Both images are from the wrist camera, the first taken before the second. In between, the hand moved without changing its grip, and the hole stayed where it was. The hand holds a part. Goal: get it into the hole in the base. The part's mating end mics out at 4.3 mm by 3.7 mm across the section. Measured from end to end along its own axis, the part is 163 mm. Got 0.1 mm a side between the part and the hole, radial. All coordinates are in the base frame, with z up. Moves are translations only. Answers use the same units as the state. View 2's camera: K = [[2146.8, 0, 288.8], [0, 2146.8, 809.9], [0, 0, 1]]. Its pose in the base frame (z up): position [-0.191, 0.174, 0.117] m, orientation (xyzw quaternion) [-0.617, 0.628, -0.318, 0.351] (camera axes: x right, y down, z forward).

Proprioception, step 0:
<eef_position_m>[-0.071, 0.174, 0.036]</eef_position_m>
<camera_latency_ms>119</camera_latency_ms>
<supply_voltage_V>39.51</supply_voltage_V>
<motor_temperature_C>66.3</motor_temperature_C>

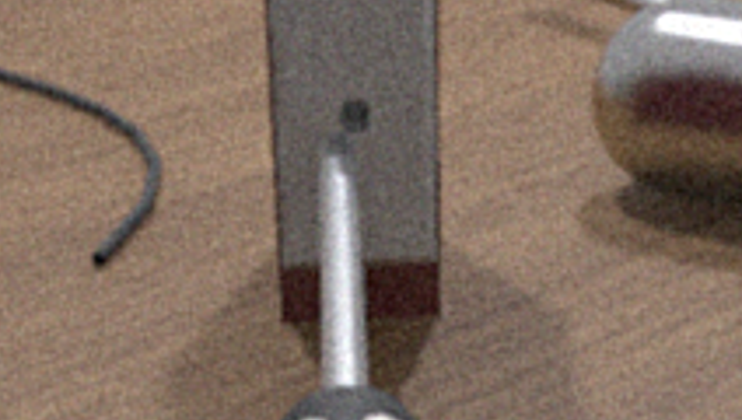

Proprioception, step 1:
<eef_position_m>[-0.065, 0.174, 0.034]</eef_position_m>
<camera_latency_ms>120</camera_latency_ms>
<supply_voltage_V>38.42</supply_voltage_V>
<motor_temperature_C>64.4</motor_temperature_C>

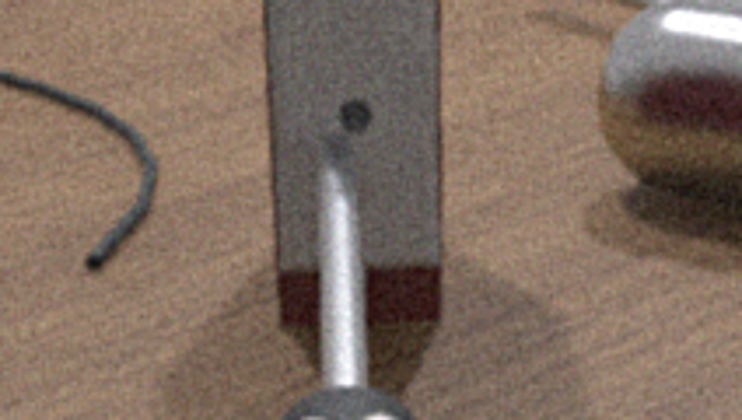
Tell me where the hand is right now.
[-0.065, 0.174, 0.034]
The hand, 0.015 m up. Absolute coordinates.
[-0.065, 0.174, 0.049]
